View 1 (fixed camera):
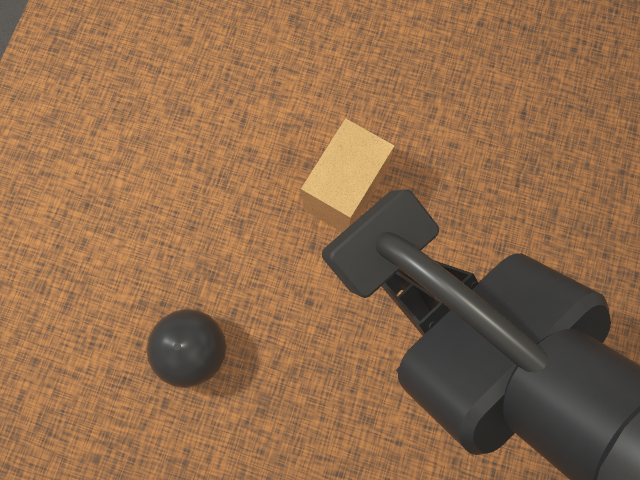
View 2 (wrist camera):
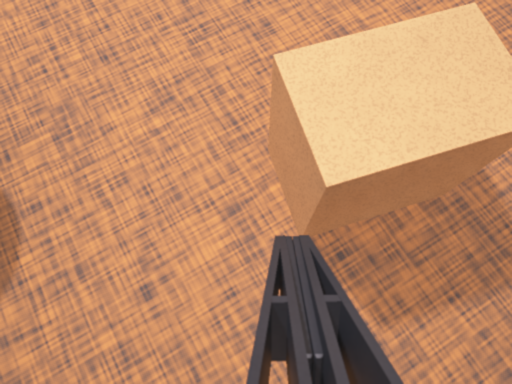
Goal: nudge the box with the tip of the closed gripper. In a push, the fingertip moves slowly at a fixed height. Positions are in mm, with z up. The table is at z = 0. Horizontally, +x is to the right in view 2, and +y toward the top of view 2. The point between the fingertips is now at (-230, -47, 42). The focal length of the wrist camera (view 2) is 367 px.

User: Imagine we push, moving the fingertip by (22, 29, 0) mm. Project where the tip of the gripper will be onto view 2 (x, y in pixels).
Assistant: (356, 161)

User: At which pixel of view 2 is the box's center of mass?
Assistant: (374, 138)

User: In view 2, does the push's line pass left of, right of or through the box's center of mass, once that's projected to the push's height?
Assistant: Through it

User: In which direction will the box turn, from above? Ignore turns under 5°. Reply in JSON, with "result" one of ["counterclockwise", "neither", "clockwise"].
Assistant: {"result": "neither"}

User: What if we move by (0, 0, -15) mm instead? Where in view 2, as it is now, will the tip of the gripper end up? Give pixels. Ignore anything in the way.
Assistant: (287, 260)

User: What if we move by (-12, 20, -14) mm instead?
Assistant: (251, 200)
